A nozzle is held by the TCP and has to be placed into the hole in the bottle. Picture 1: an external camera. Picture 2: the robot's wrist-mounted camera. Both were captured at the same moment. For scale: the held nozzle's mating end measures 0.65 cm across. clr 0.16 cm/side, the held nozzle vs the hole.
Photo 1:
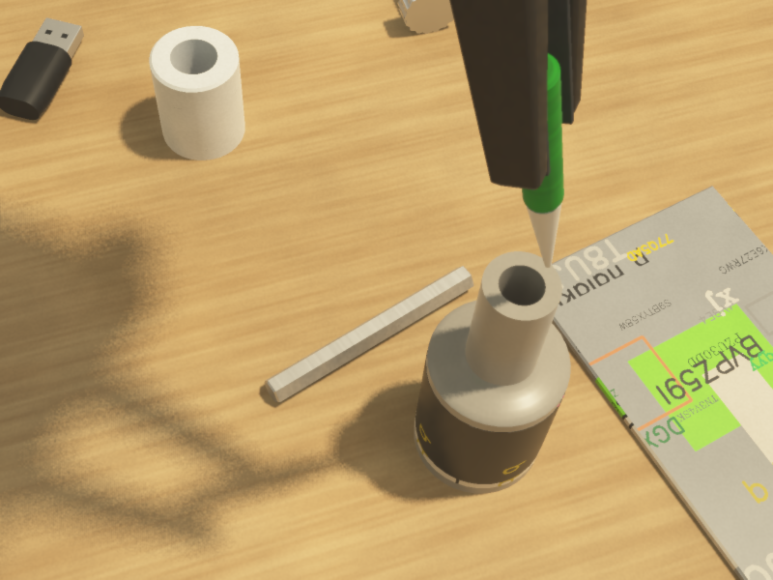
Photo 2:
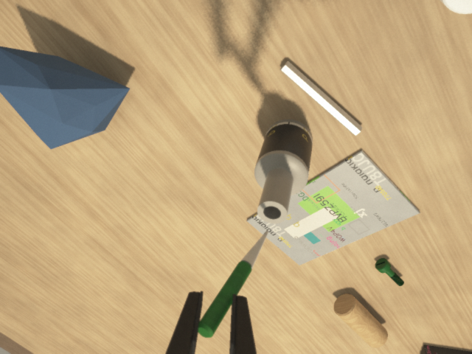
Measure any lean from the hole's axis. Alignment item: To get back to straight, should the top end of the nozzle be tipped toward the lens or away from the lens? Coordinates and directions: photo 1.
The top end should be tipped 12° away from the lens.
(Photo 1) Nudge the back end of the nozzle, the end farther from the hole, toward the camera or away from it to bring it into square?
Away from it
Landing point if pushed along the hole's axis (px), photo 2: (270, 217)
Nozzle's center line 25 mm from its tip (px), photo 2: (248, 261)
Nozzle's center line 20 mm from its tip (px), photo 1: (544, 219)
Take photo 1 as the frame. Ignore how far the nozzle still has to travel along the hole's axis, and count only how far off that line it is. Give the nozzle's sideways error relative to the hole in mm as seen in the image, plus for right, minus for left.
+3.6 mm
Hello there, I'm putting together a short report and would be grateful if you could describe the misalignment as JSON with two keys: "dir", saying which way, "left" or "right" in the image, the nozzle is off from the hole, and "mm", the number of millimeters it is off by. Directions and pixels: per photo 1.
{"dir": "right", "mm": 3.6}
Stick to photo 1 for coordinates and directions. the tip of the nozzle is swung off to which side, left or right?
right
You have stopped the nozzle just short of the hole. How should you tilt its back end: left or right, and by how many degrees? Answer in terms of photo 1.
Right, 9°
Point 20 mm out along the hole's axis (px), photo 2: (265, 240)
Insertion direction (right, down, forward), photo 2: [0.24, -0.61, 0.76]
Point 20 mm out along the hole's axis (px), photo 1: (539, 229)
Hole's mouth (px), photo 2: (272, 212)
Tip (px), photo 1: (548, 264)
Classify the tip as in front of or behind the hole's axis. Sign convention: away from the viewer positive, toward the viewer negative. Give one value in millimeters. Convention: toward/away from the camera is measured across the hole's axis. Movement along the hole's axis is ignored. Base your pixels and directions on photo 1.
-0.5
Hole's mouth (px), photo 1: (522, 285)
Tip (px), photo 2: (267, 231)
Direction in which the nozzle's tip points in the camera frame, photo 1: [0.16, 0.38, 0.91]
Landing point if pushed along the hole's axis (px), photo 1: (538, 292)
